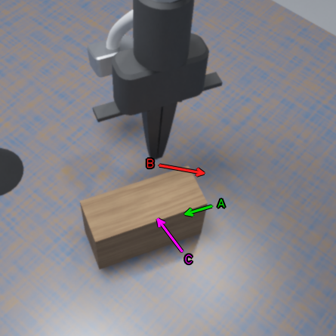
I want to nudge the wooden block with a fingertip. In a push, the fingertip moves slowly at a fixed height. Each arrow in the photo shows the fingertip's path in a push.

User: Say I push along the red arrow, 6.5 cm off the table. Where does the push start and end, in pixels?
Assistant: From [159, 165] to [203, 173]

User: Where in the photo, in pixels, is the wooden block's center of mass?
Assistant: [143, 217]

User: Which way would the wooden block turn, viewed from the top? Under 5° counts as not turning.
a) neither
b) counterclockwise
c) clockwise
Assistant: c
